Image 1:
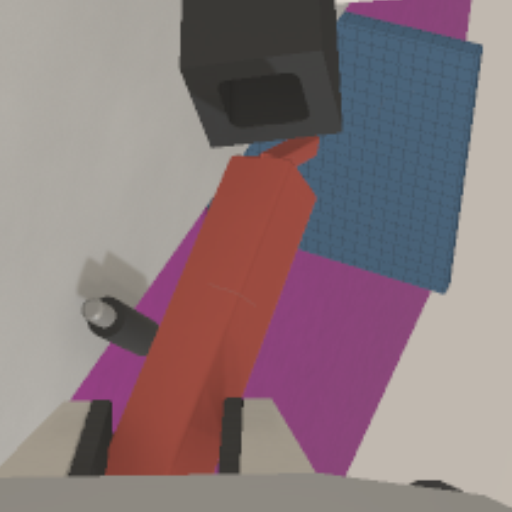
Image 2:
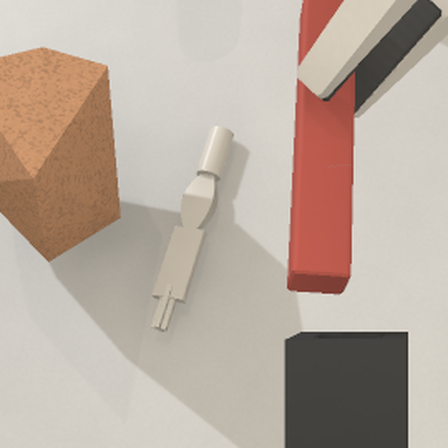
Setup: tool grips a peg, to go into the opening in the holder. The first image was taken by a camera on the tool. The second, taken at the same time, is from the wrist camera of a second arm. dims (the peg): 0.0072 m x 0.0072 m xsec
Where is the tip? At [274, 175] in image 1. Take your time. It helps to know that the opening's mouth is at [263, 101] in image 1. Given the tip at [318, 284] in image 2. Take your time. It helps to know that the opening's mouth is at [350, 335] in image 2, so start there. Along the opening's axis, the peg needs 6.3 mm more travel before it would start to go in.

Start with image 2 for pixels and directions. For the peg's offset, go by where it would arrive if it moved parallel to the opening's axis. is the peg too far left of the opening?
yes
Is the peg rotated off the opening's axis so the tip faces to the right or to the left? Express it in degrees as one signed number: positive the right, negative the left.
-1
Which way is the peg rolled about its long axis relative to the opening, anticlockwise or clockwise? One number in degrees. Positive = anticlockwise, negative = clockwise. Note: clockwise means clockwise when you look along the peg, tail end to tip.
+14
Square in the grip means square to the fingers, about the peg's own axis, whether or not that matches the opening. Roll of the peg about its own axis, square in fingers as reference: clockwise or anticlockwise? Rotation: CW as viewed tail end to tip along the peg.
anticlockwise
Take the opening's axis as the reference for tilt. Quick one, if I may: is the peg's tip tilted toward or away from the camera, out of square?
Toward
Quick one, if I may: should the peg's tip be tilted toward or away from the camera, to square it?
Away
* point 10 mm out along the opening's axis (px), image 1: [265, 186]
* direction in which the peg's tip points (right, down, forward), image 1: [0.34, -0.79, 0.50]
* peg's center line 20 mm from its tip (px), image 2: [323, 140]
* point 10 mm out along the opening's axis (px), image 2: [350, 254]
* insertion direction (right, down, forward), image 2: [0.00, 1.00, 0.00]
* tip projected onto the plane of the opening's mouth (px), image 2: [318, 335]
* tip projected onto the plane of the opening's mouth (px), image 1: [273, 123]
